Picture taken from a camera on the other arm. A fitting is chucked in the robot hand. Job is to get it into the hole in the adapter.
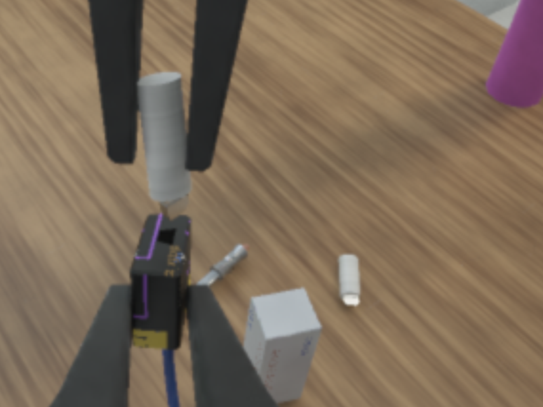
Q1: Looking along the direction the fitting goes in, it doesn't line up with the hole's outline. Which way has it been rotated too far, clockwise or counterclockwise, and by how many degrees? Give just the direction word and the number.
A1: clockwise 31.7
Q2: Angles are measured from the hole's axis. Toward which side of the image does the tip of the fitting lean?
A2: Right
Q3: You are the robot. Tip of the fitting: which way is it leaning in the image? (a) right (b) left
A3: a
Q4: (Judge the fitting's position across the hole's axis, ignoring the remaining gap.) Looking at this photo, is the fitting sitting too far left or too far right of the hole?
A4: It's sitting too far right.
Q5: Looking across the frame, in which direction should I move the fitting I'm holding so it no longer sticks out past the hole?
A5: To the left.
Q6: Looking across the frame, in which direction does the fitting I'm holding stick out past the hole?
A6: To the right.
